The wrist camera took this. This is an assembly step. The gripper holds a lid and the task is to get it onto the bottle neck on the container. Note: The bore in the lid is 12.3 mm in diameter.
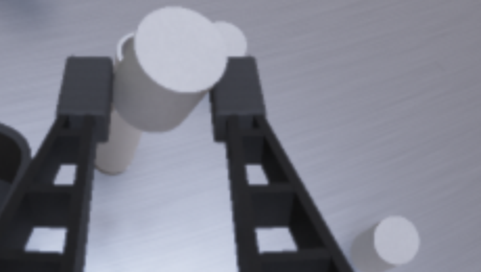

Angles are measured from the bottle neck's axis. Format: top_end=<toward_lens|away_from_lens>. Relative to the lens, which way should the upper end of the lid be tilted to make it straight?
top_end=toward_lens
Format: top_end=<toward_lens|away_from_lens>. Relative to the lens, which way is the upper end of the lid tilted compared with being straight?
top_end=away_from_lens
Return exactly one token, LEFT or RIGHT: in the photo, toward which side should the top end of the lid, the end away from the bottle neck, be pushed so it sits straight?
LEFT
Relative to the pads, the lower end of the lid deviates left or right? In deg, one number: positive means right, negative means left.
-16
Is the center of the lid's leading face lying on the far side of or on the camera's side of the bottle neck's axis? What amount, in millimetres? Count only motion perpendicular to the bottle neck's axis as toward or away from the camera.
Camera's side, 19.5 mm
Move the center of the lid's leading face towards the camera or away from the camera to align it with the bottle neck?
Away
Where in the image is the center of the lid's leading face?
(151, 94)
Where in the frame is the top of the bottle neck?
(139, 51)
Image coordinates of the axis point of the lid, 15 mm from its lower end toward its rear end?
(173, 60)
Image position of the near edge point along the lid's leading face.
(141, 131)
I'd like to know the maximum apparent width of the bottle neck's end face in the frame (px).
45 px
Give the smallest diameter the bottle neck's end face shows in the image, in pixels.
39 px
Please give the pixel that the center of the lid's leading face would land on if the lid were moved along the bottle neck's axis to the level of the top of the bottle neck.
(138, 131)
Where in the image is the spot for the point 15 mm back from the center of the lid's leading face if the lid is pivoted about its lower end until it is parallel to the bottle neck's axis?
(162, 60)
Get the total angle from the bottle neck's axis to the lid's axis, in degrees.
8 degrees
